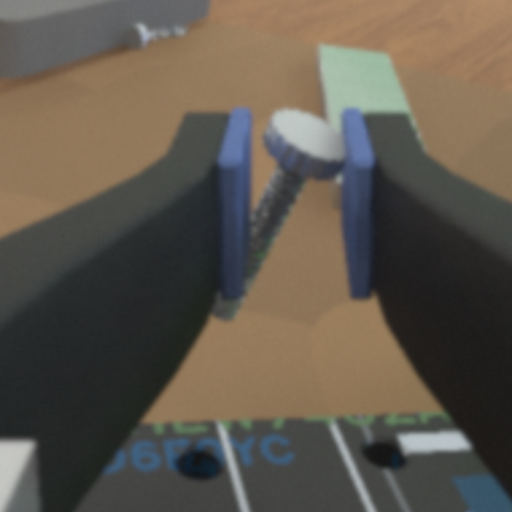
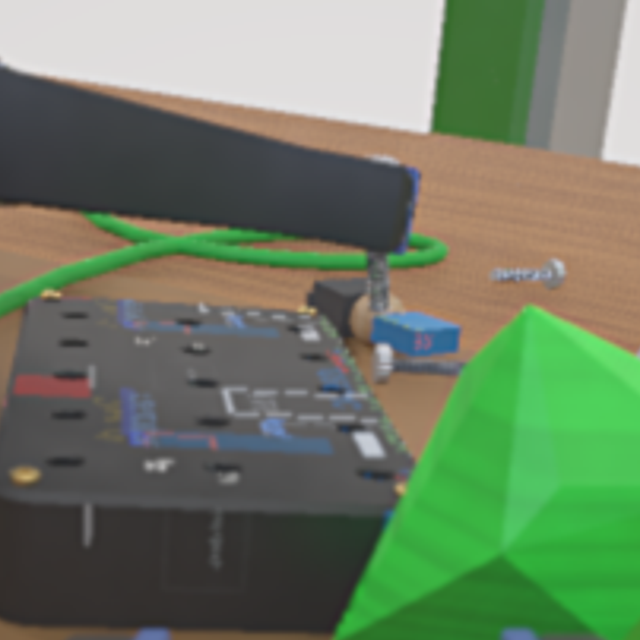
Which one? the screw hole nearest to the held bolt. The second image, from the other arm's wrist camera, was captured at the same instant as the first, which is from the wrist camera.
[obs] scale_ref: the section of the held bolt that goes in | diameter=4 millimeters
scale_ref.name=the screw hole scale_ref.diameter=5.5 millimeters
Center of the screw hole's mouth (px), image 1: [199, 461]
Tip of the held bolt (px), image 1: [220, 310]
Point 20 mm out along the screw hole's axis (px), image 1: [220, 311]
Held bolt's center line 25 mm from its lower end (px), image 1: [306, 143]
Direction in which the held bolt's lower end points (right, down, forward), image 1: [-0.41, 0.83, 0.38]
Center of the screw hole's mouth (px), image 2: [331, 389]
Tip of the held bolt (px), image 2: [379, 308]
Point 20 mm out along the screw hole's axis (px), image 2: [341, 281]
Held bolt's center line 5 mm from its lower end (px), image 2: [378, 283]
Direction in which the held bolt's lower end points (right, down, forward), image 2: [0.07, 0.78, 0.62]
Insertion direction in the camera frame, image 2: [-0.09, 0.92, 0.39]
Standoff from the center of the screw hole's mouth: 0.016 m
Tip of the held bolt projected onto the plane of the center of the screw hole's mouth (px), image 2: [370, 394]
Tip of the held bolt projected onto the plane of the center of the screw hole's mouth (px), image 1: [204, 422]
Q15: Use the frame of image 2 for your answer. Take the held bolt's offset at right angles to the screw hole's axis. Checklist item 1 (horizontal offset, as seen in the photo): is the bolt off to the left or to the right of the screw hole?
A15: Right
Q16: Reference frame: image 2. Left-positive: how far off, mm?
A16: -7 mm
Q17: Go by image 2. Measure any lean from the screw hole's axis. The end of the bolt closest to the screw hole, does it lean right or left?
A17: It leans right.
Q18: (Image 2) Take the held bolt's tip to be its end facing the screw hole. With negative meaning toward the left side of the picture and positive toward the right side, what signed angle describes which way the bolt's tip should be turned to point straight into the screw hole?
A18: -9°
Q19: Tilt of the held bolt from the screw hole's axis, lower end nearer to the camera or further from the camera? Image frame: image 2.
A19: Further
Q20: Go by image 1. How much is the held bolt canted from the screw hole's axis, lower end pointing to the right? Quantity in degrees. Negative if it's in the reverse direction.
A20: -16
